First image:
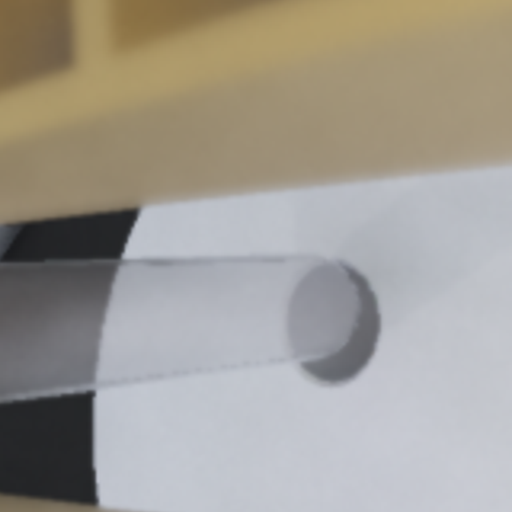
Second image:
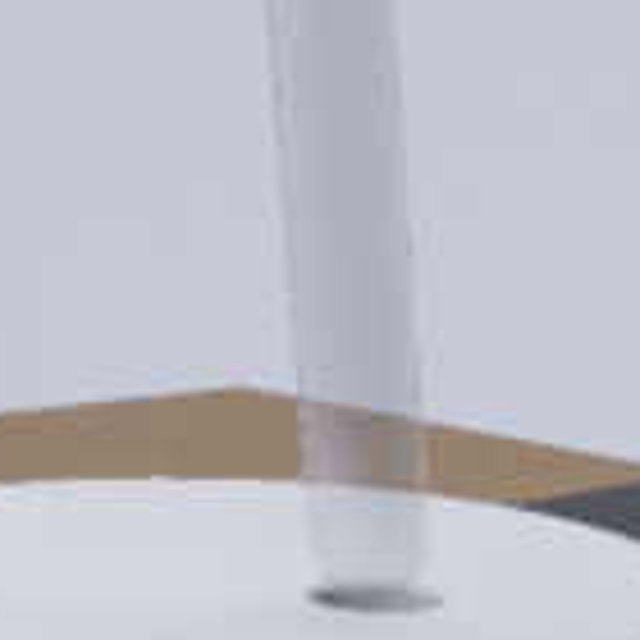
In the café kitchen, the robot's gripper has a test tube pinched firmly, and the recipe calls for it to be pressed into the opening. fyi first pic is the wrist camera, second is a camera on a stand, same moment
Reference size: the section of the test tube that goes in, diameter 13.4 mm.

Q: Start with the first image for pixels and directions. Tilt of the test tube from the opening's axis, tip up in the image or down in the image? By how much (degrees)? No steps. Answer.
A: Up, 2°

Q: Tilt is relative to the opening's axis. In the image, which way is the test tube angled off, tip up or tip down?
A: Tip up

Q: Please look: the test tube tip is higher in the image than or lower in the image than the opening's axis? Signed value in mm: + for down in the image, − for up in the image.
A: -2

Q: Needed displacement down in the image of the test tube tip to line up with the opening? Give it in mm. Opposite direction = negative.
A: 2

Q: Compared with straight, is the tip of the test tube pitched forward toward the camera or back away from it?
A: The tip is pitched back away from the camera.

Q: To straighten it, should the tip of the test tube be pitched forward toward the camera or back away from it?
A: The tip should be pitched forward toward the camera.

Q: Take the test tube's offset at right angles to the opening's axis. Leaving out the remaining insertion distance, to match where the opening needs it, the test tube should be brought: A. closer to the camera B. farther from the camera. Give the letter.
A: B
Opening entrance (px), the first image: (328, 322)
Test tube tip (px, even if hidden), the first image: (334, 304)
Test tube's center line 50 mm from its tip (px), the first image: (86, 325)
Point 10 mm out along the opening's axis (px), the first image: (282, 323)
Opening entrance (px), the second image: (376, 595)
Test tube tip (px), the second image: (374, 598)
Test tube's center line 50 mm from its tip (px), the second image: (340, 129)
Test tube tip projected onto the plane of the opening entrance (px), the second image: (374, 600)
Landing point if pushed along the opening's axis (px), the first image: (335, 304)
